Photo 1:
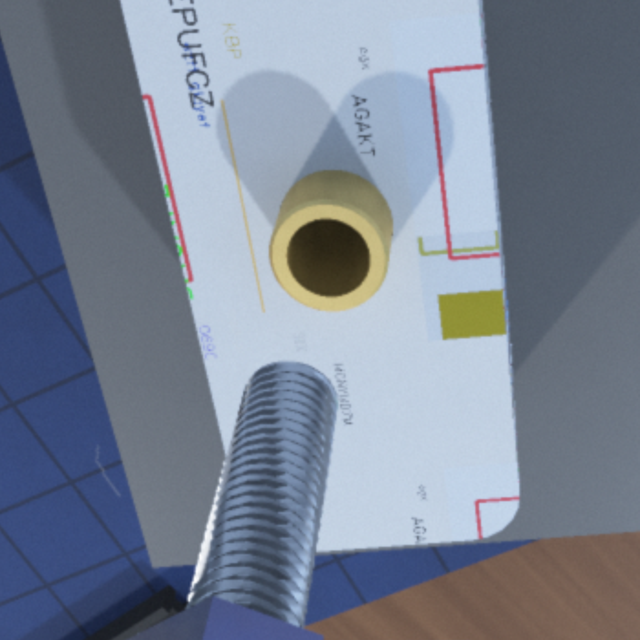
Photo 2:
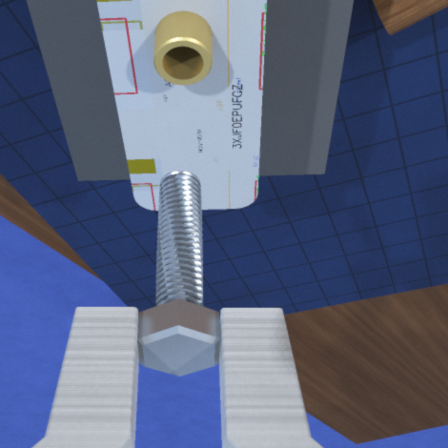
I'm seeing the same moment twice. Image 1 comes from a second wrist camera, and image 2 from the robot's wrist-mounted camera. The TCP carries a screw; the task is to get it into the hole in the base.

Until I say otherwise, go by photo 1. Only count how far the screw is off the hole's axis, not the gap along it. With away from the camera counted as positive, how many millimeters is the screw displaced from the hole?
-1.5 mm

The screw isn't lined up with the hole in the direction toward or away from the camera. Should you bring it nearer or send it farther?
Farther

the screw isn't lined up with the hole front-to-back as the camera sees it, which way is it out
forward, toward the camera

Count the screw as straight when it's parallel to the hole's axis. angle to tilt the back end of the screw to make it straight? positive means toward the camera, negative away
+5°
